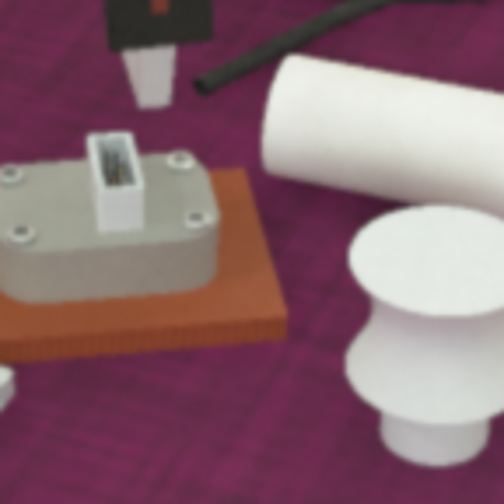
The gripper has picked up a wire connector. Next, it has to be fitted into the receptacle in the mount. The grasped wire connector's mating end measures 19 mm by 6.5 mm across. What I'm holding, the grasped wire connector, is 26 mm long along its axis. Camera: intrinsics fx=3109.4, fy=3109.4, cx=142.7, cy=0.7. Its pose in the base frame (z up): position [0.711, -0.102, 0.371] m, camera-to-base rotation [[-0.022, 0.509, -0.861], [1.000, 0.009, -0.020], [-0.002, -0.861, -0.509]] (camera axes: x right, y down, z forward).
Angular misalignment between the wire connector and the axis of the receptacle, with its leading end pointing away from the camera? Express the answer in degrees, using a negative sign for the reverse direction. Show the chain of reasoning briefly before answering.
If it were straight, the wire connector would be seen about 58° from end-on
It's seen about 50° from end-on
Its back end leans 58 - 50 = 8° nearer to the camera, so its leading end points further from the camera
Answer: 8
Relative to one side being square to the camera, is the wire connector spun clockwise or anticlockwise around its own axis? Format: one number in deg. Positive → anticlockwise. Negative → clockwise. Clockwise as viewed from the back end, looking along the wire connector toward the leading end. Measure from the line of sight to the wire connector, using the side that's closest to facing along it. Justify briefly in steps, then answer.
Across its leading end, its midline runs from [130, 80] to [160, 77]
Square to the camera, that would run from [130, 77] to [160, 80]
So it's rolled about 15° anticlockwise
Answer: 15
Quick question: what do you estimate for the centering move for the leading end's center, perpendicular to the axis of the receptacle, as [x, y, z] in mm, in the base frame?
[1.0, -6.6, 0.0]
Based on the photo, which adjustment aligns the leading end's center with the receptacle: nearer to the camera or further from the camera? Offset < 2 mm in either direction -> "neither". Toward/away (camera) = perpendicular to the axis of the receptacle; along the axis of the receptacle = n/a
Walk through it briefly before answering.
Leading end at [145, 78], receptacle at [115, 161]
Gap along the axis ≈ 20.6 mm
Pushed straight in, it lands at [145, 159]
Its miss has a component of 2.1 px further from the camera
Scale that way ≈ 2.55 px/mm
Offset = 2.1 / 2.55 = 0.8 mm
Answer: neither
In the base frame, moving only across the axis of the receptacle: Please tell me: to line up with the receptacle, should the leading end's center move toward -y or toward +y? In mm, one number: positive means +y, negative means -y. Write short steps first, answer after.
Move to the right ≈ -6.6 mm, along [-0.03, 1.00, 0.00]
Move further from the camera ≈ -0.8 mm, along [-1.00, -0.03, 0.00]
y: -6.6 × 1.0 + -0.8 × -0.03 = -6.6 mm
Answer: -6.6
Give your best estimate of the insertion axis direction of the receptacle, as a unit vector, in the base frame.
[0.00, 0.00, -1.00]
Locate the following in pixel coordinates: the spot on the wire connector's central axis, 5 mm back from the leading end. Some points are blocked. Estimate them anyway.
[147, 60]
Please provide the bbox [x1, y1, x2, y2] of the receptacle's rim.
[93, 136, 136, 187]
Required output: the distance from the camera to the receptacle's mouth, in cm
67.5 cm
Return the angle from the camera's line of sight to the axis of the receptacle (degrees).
56 degrees
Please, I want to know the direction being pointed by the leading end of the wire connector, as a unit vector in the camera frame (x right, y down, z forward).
[-0.07, 0.78, 0.62]
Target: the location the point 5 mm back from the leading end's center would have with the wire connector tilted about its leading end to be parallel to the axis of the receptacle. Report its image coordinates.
[145, 58]
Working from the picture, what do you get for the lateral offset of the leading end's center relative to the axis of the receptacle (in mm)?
6.7 mm
